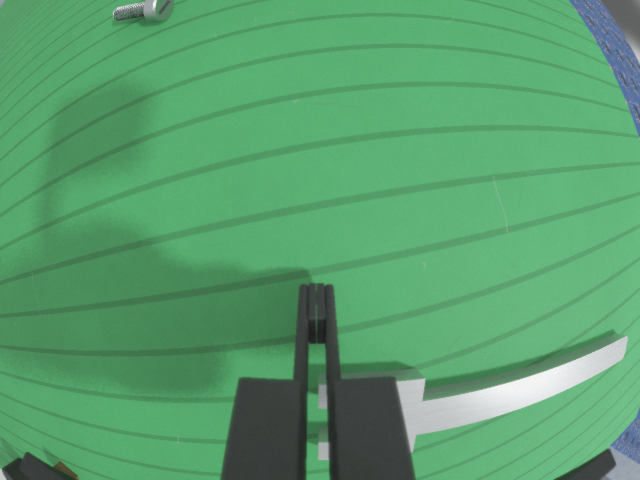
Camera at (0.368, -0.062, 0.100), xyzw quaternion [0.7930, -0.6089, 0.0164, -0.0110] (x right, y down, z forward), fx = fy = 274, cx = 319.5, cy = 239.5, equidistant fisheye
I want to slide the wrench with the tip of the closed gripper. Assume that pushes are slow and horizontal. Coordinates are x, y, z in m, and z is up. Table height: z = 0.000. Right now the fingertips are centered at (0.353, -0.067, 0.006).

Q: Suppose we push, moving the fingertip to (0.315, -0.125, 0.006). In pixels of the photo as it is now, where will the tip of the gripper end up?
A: (429, 412)

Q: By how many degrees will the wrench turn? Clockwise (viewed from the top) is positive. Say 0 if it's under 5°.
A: -14

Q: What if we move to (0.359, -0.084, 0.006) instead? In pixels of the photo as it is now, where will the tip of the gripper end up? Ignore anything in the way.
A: (368, 290)

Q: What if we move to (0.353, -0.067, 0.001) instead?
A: (316, 293)

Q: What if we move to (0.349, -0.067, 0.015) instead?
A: (313, 313)
